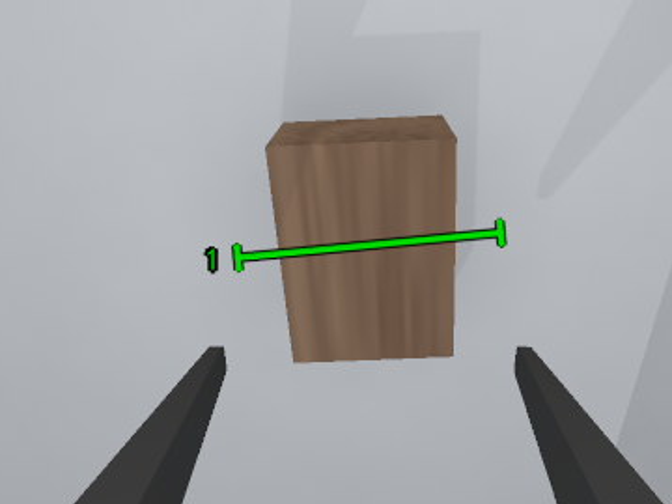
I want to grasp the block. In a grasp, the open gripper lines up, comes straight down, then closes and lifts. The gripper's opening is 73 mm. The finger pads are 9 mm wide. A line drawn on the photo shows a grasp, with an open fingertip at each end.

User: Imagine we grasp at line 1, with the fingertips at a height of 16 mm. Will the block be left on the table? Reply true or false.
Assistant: false
